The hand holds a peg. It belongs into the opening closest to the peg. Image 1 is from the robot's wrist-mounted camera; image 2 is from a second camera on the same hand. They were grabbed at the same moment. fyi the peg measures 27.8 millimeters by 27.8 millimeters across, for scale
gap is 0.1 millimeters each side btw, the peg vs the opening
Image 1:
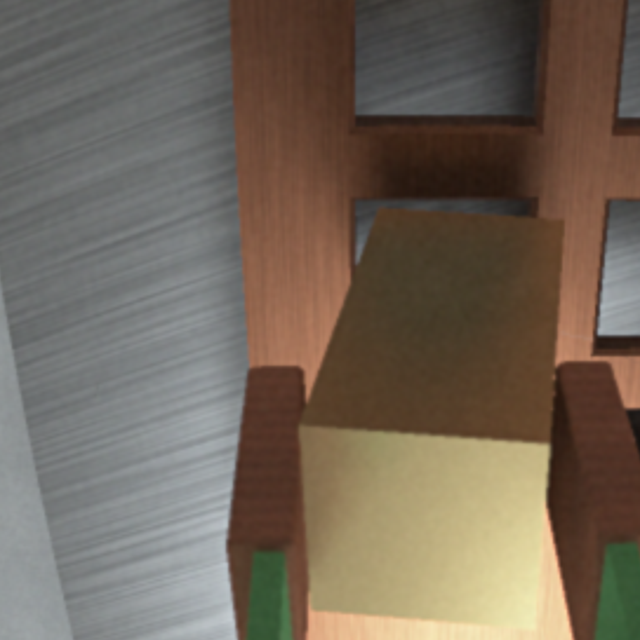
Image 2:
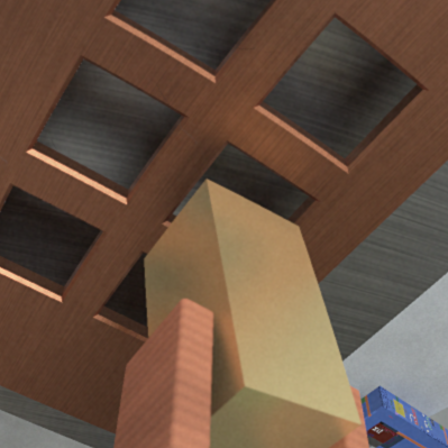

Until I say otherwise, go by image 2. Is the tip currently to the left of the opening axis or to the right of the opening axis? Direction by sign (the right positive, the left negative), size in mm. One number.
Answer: -5.0

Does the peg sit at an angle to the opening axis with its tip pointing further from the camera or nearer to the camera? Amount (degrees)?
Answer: 6° nearer

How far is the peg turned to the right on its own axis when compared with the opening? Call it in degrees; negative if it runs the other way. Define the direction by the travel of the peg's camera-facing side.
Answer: 0

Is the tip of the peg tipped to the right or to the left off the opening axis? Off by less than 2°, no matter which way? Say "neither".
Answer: left

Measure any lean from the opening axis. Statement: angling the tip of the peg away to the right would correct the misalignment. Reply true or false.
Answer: true

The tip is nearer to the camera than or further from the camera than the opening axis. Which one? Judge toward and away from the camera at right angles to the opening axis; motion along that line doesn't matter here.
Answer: further

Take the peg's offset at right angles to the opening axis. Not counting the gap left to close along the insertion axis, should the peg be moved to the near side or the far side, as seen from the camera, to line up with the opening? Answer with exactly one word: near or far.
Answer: near
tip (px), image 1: [468, 295]
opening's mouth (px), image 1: [442, 280]
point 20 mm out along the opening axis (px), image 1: [449, 342]
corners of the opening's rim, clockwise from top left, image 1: [355, 203], [532, 202], [523, 352], [357, 354]
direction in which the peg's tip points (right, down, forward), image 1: [0.06, -0.58, 0.81]
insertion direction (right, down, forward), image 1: [-0.10, -0.58, 0.81]
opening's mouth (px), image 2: [240, 211]
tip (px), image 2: [221, 242]
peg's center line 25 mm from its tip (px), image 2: [234, 314]
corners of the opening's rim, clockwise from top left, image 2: [227, 145], [315, 202], [251, 270], [166, 222]
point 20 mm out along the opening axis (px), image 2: [241, 256]
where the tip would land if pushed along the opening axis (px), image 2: [221, 215]
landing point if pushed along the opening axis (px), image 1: [463, 259]
